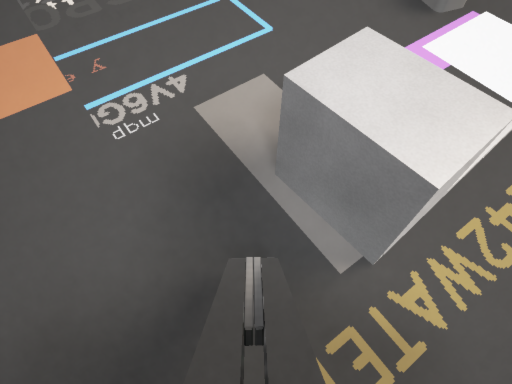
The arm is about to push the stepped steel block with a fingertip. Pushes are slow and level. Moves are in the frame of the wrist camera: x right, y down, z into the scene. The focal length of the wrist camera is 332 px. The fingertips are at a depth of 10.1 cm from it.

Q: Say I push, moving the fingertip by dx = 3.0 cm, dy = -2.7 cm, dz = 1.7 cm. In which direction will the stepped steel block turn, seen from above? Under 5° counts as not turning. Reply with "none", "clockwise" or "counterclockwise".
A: none
